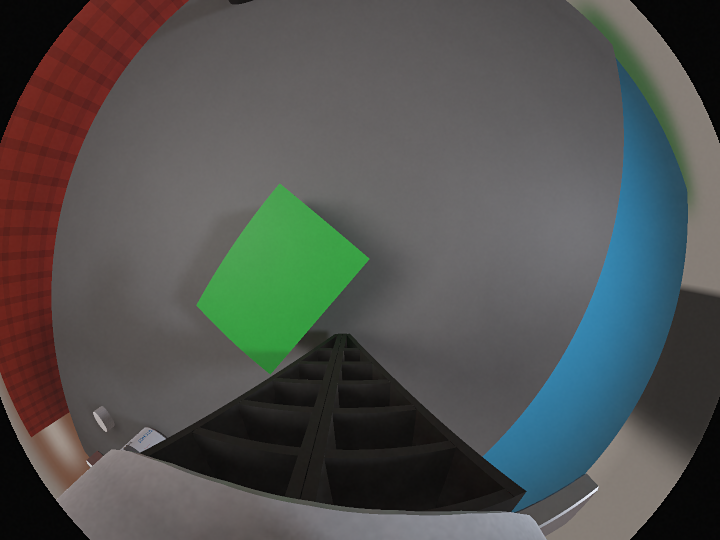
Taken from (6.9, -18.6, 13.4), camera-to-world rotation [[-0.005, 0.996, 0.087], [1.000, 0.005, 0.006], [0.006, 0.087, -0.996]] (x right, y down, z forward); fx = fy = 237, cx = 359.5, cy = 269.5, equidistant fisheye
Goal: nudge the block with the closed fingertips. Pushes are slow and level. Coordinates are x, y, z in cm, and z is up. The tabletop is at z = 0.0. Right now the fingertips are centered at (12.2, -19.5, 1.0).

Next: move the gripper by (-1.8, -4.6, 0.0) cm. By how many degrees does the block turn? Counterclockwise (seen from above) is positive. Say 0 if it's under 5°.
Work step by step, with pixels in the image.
The push goes from (342, 344) to (262, 310).
In the image, it goes mostly left.
The center of mass is at (283, 279). Projected to the push's height, it's at (289, 277).
The push's line passes below the center of mass.
Pushing left, below the center of mass, turns it clockwise.
Answer: -45

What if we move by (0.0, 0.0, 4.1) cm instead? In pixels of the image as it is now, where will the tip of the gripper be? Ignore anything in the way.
(336, 382)

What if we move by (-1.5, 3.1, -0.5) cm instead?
(397, 316)
